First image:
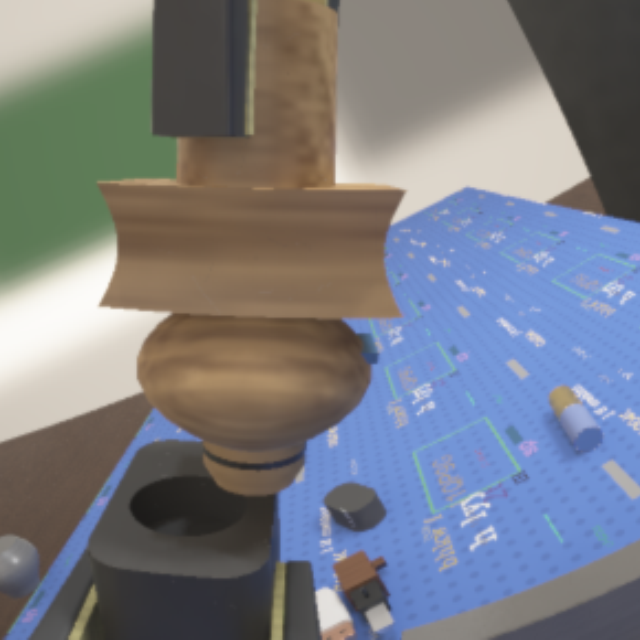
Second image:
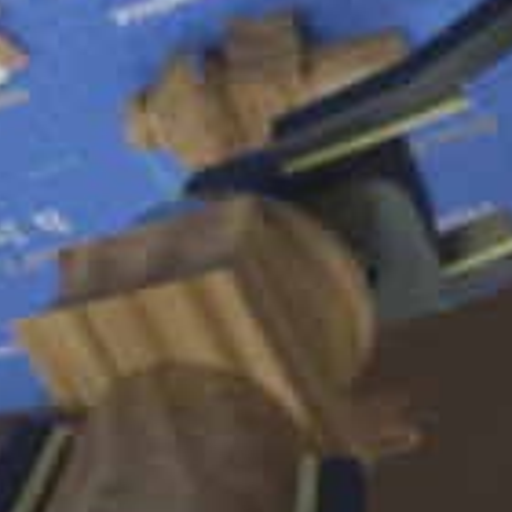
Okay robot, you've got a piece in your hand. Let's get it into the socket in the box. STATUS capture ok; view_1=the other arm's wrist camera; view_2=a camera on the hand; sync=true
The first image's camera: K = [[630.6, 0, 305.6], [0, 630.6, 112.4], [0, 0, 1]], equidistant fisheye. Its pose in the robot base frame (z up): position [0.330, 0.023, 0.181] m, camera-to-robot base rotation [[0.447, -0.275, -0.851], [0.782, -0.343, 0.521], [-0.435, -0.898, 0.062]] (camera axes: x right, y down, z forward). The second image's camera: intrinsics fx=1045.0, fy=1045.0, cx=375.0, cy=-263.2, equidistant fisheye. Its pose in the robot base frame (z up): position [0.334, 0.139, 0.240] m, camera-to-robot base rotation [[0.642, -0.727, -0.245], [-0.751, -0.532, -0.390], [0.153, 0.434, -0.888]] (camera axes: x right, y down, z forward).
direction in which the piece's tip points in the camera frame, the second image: [0.02, -0.02, 1.00]
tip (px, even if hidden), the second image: (254, 244)
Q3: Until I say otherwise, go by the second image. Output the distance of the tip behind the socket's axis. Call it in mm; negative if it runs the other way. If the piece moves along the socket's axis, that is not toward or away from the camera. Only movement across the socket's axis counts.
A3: -7
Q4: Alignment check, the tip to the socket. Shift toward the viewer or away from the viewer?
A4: away
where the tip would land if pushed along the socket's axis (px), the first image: (254, 490)
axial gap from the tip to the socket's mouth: 3 mm
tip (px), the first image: (254, 476)
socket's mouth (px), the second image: (315, 277)
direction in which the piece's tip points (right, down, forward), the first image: [-0.02, 1.00, -0.08]
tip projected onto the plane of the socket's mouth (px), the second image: (255, 235)
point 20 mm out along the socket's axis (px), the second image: (310, 340)
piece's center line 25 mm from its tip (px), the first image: (254, 353)
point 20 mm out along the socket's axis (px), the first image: (181, 407)
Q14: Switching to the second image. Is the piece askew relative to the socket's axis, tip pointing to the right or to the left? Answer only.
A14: right
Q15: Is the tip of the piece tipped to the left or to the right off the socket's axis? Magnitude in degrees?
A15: 2.2° right
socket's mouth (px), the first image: (188, 503)
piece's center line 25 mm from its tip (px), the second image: (232, 322)
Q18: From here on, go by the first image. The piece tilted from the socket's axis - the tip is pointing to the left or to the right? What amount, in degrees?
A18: 1.3° left
